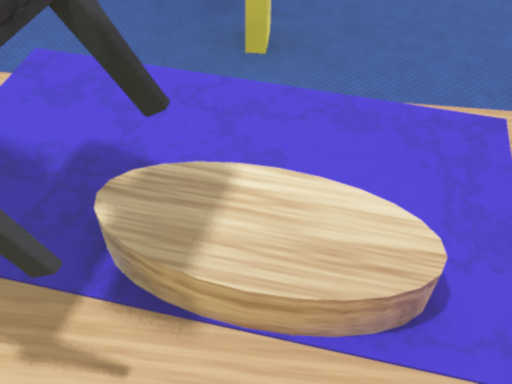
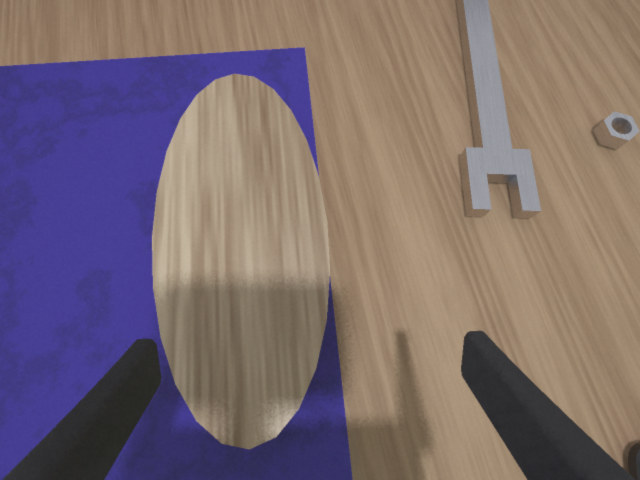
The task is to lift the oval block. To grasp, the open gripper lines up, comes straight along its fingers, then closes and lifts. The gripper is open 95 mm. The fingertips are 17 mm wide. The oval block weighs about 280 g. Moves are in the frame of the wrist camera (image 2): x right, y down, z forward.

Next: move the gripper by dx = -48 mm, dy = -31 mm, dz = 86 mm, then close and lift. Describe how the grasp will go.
A finger hits the oval block on the way in.

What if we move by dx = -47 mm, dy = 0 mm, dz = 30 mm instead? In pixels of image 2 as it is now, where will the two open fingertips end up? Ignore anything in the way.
[70, 336] and [314, 330]

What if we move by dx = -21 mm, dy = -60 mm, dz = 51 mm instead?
[160, 188] and [374, 185]

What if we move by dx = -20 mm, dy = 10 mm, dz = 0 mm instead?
[95, 394] and [400, 386]
